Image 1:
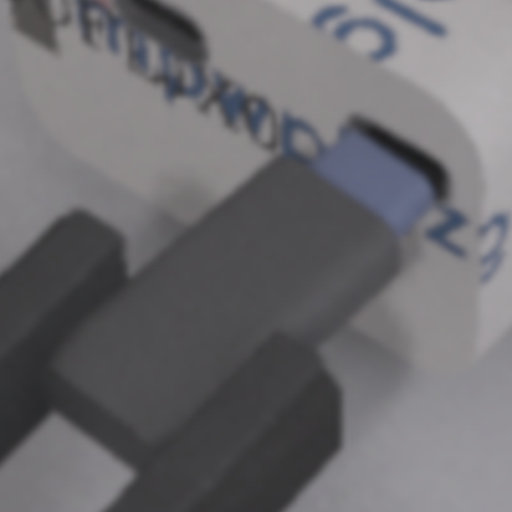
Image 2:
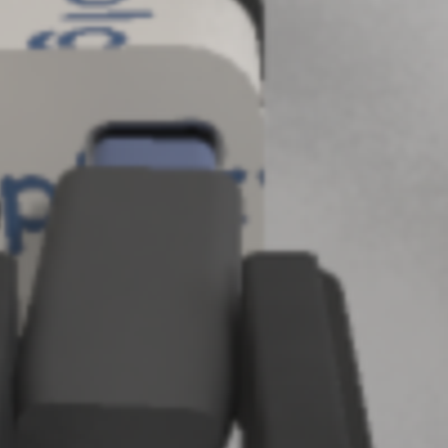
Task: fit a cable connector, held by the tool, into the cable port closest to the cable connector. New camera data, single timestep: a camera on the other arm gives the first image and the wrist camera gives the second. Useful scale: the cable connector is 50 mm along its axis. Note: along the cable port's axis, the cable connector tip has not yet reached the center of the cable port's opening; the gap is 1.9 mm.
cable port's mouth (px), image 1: (399, 160)
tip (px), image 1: (388, 170)
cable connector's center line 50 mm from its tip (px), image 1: (97, 423)
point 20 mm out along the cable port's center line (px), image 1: (292, 261)
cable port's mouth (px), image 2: (154, 152)
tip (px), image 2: (153, 162)
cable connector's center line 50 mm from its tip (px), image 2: (119, 443)
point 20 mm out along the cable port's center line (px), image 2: (150, 247)
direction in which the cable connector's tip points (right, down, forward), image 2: [0.07, -0.50, 0.86]
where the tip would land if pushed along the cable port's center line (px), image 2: (154, 153)
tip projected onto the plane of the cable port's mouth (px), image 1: (398, 161)

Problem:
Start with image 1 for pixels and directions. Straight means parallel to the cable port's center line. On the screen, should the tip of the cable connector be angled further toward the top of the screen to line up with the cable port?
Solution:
Yes

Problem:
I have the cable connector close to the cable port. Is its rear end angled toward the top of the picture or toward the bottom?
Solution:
Top
